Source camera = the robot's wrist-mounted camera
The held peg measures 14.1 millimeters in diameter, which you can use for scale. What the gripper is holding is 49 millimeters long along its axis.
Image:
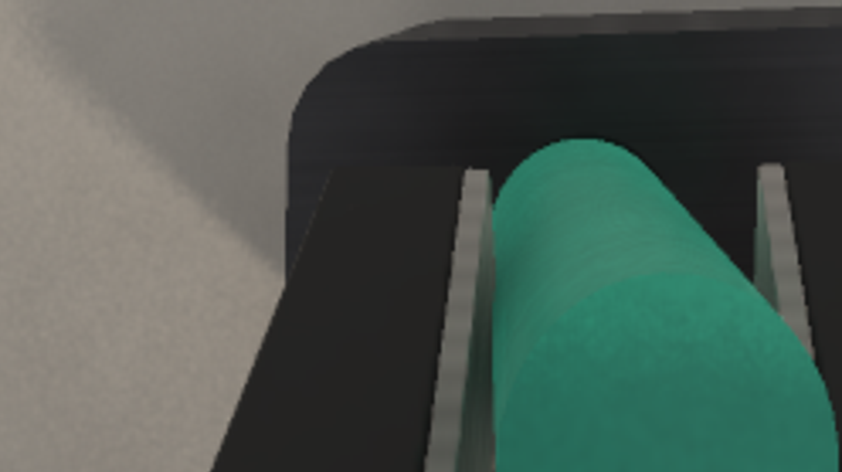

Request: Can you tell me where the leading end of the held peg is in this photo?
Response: (581, 236)
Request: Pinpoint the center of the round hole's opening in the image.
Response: (585, 230)
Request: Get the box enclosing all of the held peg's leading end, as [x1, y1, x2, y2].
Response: [489, 139, 673, 337]
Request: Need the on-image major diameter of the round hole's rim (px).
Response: 194 px
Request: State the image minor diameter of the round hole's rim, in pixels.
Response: 181 px
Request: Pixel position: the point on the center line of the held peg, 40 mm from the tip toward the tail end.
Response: (643, 393)
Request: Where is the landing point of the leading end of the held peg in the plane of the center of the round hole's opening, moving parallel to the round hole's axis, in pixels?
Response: (587, 192)
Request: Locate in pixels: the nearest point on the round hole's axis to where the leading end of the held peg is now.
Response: (578, 281)
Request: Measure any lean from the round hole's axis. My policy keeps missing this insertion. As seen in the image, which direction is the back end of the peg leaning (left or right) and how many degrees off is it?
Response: Right, 6 degrees
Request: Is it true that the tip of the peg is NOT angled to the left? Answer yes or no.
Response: no
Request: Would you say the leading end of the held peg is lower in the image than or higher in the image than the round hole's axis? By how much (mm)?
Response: higher, 3.2 mm
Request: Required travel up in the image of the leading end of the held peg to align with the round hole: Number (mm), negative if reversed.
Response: -3.2
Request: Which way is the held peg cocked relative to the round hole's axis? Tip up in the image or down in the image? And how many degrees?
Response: down, 1°
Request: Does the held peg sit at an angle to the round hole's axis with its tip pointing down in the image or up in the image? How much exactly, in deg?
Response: down, 1°
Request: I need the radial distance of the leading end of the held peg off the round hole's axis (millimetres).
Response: 3.2 mm
